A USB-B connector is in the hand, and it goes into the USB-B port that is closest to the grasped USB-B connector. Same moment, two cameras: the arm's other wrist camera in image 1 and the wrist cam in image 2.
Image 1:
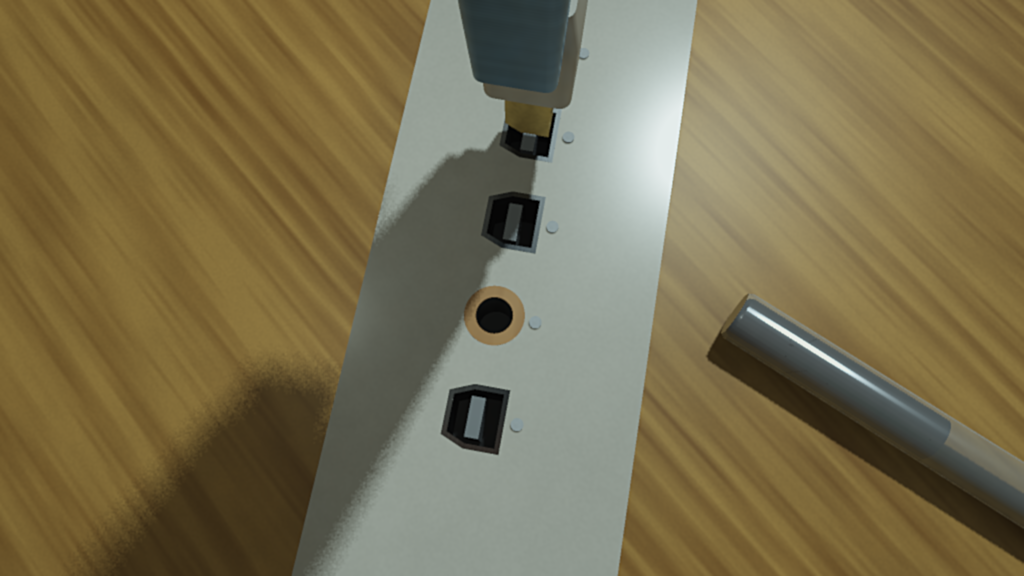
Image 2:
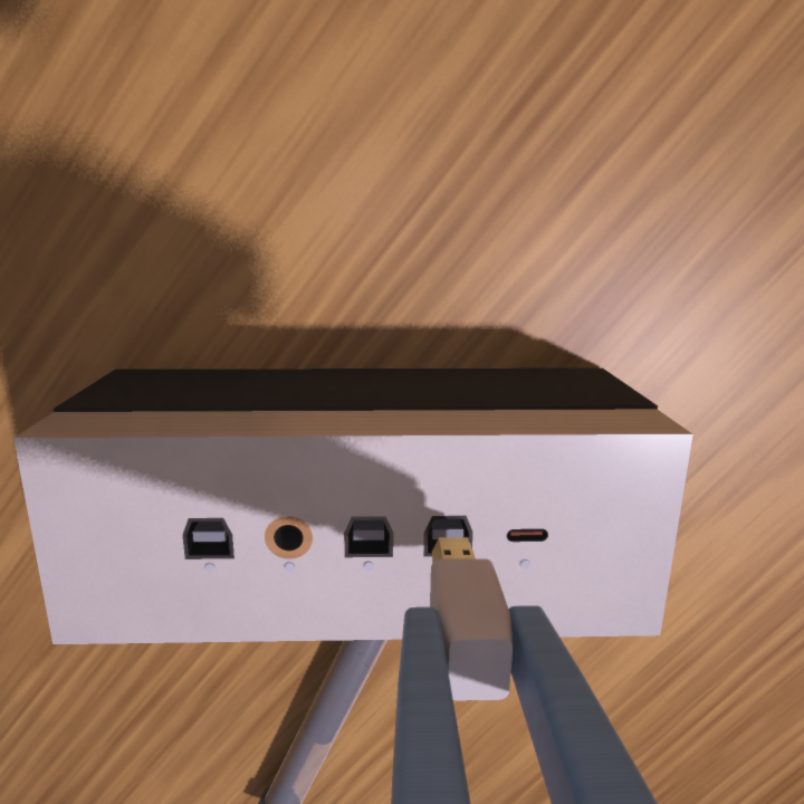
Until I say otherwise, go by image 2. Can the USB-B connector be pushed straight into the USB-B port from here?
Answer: Yes. It's lined up and straight, so slide it straight in.
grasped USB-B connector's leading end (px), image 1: x=530, y=111
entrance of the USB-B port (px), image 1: x=530, y=131
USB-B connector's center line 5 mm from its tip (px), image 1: x=530, y=96
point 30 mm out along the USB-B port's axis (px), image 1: x=534, y=27
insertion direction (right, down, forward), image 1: [0.00, 0.25, 0.97]
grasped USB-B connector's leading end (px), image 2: x=452, y=553
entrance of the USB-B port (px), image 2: x=448, y=536
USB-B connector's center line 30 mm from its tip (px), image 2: x=477, y=657
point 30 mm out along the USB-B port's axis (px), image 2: x=470, y=628
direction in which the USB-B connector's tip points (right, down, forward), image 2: [-0.03, -0.31, 0.95]
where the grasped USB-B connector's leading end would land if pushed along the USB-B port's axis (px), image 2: x=448, y=535
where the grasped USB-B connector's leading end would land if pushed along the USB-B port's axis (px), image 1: x=529, y=131
